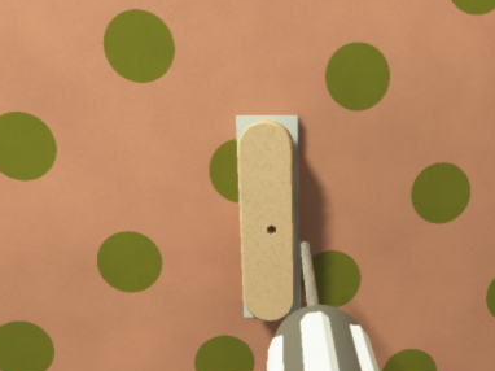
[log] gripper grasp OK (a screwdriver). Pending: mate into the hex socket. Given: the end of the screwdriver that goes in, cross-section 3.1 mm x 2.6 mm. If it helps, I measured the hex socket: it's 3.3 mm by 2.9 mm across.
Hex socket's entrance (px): (271, 230)
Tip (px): (304, 245)
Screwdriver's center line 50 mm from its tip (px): (311, 294)
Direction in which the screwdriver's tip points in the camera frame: [-0.07, -0.32, 0.95]

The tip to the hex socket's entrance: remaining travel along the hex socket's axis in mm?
Unclear from nearly end-on: probably 0 to 14 mm. A look from the side would settle it.
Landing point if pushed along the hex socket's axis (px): (305, 243)

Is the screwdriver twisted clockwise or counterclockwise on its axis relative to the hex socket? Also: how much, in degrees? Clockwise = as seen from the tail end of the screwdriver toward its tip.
Unclear from this view: probably between 15° clockwise and 20° counterclockwise. A closer look or another angle would help.

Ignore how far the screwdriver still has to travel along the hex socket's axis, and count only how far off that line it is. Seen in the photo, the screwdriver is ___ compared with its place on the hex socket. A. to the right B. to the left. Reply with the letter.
A

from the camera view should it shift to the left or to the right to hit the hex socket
to the left

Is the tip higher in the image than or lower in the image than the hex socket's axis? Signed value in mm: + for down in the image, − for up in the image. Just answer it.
4.4

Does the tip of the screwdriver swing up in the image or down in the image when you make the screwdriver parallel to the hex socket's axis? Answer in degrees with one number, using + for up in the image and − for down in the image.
-2
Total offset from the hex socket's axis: 12.1 mm
